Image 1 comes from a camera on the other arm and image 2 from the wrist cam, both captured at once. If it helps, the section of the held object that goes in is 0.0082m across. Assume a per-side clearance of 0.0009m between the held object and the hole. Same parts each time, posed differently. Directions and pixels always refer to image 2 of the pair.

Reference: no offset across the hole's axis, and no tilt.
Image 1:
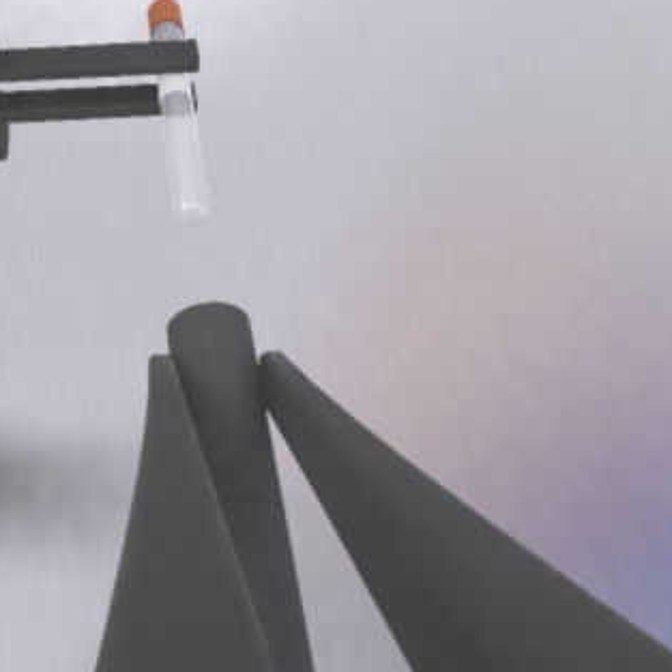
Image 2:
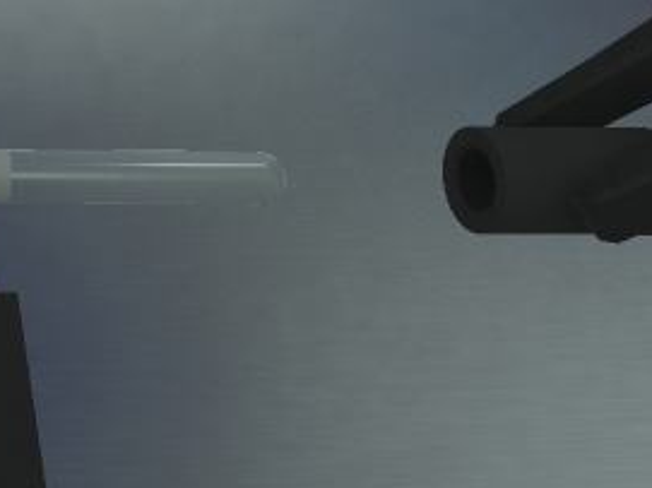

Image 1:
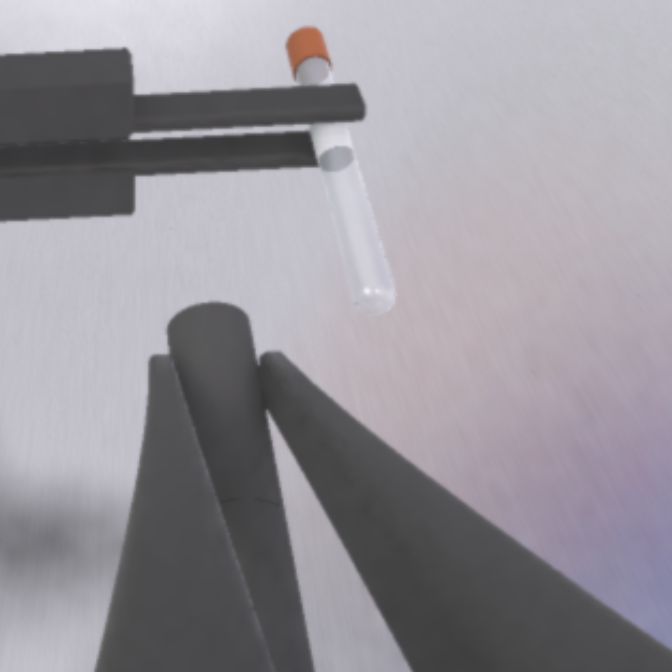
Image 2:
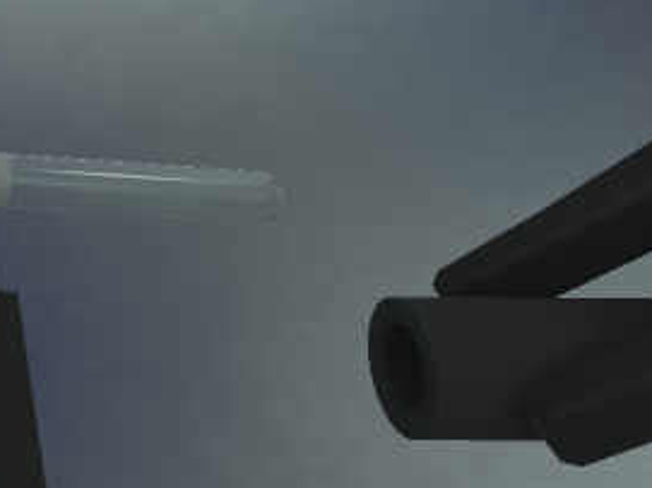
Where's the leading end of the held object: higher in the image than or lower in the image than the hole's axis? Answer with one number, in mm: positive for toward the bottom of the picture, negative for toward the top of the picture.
-22

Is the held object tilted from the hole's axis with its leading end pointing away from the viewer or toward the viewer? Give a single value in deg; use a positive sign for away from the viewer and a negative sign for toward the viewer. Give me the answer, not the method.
2

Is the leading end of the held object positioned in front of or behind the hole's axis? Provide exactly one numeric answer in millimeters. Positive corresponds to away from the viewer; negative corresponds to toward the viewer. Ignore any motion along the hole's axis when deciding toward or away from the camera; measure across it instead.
26
